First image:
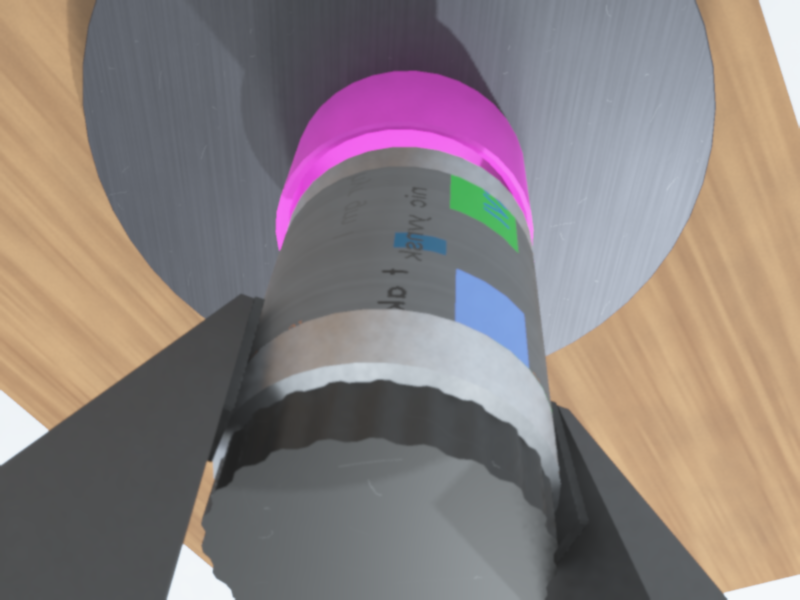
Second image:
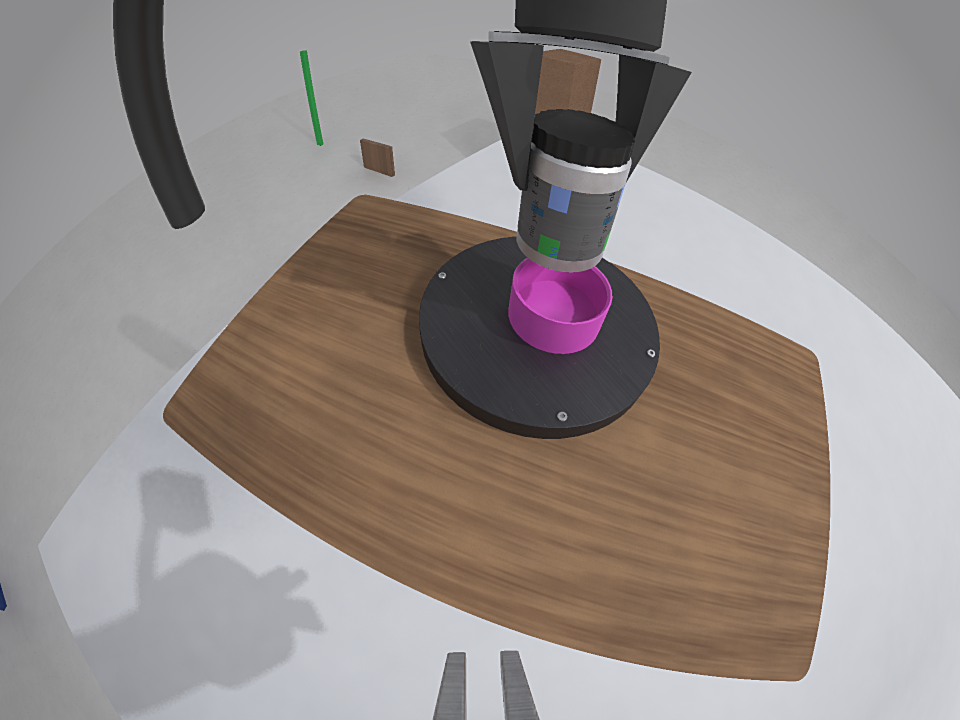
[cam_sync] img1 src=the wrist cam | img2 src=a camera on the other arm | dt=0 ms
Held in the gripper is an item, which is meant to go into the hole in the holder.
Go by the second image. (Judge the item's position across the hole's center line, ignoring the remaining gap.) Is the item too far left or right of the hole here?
left
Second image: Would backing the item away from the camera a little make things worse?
Yes
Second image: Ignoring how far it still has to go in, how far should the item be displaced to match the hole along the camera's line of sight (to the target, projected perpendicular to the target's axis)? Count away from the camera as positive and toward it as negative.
-10.3 mm
